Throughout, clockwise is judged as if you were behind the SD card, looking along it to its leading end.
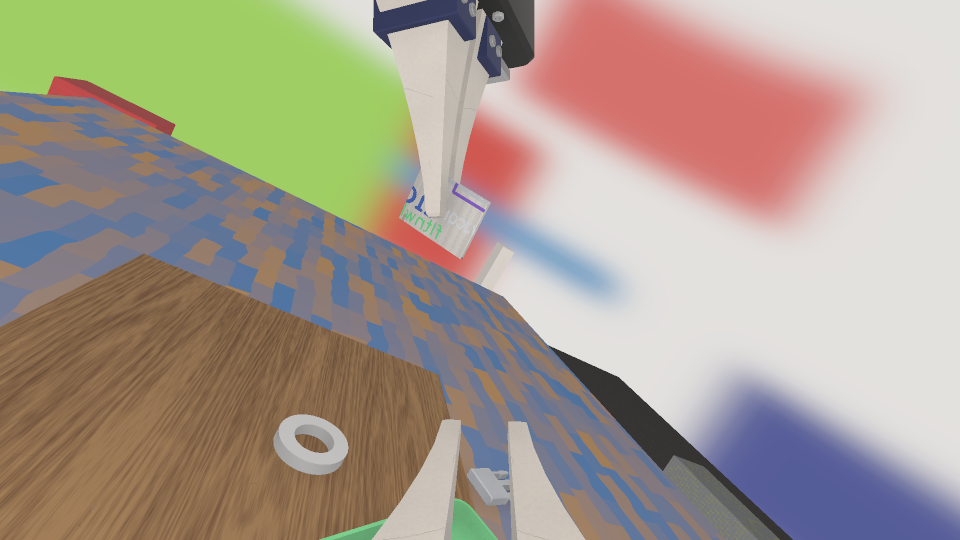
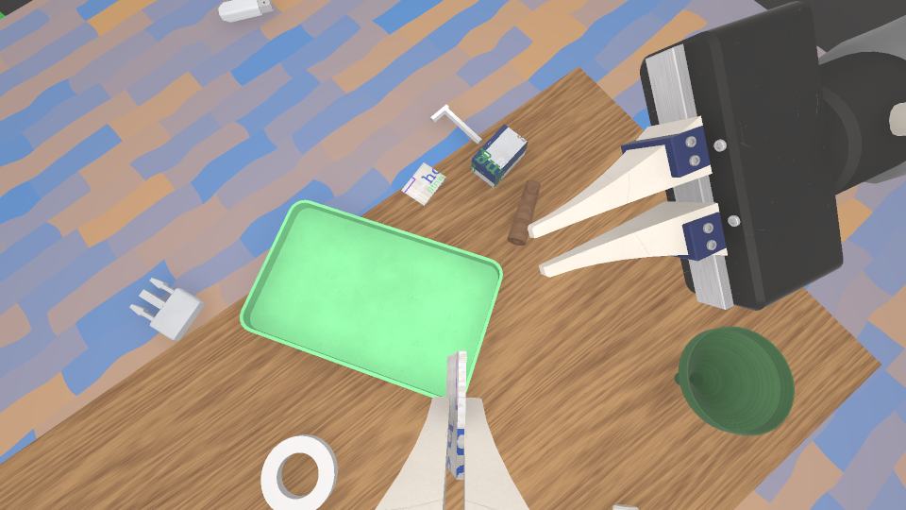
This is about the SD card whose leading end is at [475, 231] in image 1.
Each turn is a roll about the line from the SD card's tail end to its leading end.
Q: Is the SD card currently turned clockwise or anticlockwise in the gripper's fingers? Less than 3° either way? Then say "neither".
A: Clockwise
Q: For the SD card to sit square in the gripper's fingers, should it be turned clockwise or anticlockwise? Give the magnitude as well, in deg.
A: Anticlockwise, 9°
